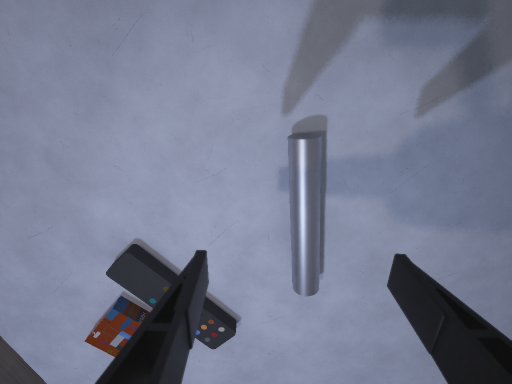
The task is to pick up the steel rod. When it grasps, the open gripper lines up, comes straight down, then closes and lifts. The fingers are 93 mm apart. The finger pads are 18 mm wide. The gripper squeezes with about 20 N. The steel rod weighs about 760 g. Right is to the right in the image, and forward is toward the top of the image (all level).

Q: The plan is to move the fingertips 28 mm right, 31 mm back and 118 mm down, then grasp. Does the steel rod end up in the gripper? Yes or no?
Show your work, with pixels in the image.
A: Open fingertips: (261, 215) and (358, 216)
Their height above the table: 9 mm
Way in: clear.
The fingers overlap it by 19 mm from their tips.
Width at the pads: 28 mm
Once gripped, the pads press on it head-on.
Weight: about 760 g
Center of mass: (305, 220), 2 mm horizontally from the middle of where it's gripped
The pads can hold that.
Answer: Yes

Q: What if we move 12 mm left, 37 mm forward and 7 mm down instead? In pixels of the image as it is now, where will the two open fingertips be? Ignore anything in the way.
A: (179, 195) and (372, 198)

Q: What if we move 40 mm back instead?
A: (212, 324) and (376, 327)

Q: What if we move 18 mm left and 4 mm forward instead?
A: (172, 259) and (356, 262)

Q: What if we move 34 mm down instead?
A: (217, 232) and (365, 234)

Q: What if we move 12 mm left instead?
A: (184, 266) and (366, 270)

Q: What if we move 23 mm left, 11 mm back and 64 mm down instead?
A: (193, 224) and (318, 226)

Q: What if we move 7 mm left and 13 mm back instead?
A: (196, 286) and (372, 290)
